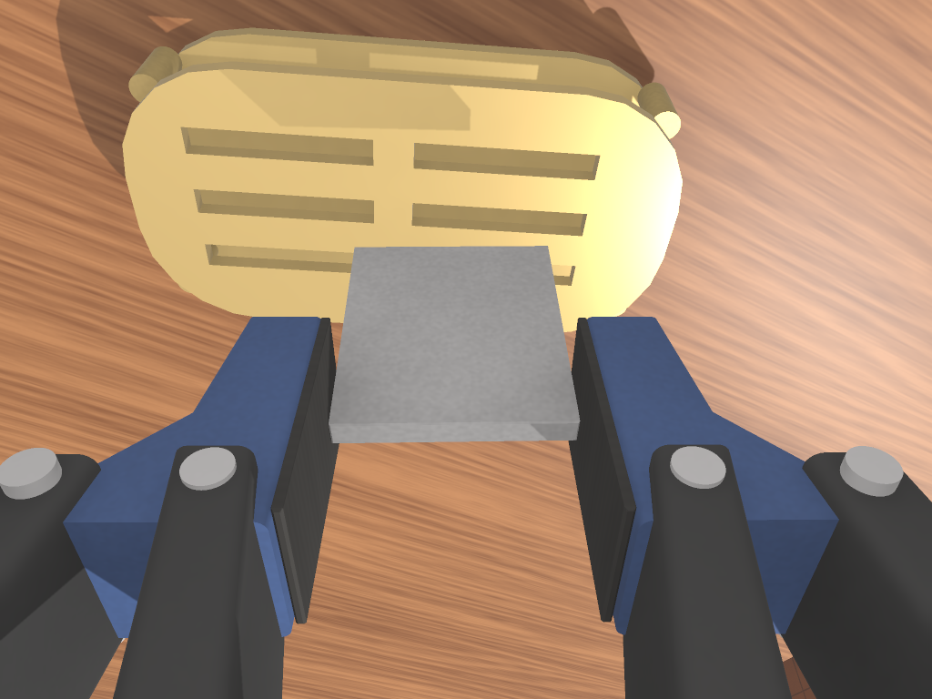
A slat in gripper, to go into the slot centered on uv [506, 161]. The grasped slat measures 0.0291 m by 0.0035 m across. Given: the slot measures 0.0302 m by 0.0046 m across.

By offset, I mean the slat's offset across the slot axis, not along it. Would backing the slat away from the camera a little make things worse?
Yes
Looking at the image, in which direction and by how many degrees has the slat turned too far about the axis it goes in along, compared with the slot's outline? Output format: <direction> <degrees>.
counterclockwise 4
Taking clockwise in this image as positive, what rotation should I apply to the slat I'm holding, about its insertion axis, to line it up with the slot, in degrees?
+4°
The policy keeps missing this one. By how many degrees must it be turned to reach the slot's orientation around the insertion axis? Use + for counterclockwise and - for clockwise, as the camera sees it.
-4°
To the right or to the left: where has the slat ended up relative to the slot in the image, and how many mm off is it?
To the left, 9.1 mm
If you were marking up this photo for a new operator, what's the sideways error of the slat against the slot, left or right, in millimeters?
Left, 9.1 mm
